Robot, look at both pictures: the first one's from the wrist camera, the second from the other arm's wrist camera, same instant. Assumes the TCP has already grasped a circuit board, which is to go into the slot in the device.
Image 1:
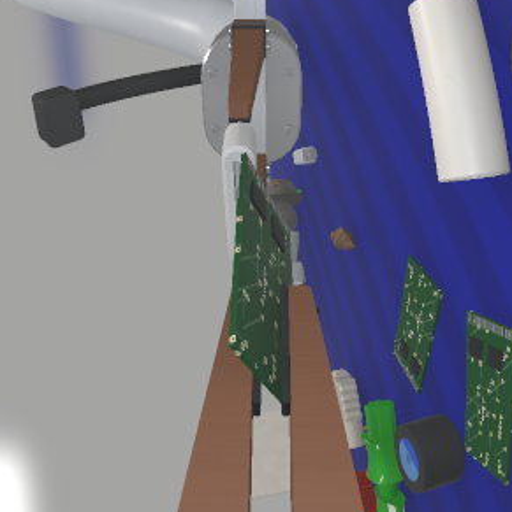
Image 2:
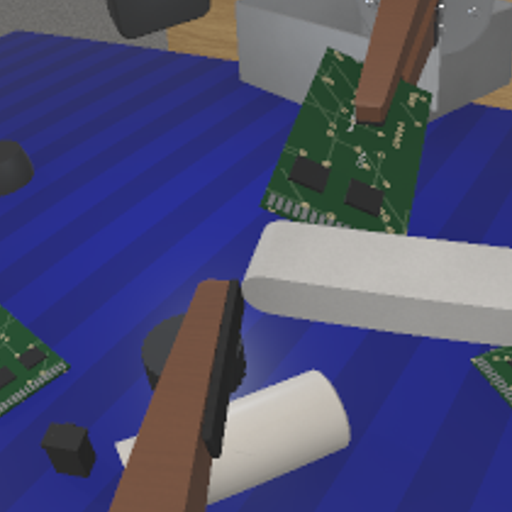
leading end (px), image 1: (267, 194)
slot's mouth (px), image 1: (239, 202)
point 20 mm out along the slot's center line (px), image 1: (236, 243)
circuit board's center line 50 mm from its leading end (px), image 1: (267, 322)
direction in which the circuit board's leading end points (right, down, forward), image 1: [0.00, -0.65, 0.76]
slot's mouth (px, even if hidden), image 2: (375, 245)
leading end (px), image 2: (330, 235)
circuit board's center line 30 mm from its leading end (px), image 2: (355, 150)
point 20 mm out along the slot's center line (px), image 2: (392, 179)
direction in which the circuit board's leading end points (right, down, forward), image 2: [-0.15, 0.66, -0.73]
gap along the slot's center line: 10.3 mm
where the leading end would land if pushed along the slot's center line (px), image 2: (319, 270)
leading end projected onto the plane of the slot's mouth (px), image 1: (267, 174)

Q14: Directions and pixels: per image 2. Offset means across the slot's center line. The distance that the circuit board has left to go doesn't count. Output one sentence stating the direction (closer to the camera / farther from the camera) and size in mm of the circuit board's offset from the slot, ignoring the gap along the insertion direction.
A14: The circuit board is 12.2 mm farther from the camera.

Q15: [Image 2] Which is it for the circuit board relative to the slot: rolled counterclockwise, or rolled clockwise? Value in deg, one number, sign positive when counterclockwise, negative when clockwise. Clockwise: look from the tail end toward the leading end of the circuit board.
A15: 24

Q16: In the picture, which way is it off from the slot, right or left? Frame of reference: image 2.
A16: left

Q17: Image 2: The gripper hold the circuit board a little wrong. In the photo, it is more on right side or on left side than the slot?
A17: Left side

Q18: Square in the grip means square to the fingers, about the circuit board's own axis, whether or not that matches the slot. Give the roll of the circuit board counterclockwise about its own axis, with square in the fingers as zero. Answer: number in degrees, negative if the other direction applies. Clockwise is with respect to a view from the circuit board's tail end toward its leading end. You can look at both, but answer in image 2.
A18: 24

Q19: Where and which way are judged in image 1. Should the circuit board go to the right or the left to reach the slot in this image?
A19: The left

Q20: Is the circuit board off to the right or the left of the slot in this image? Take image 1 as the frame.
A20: The right
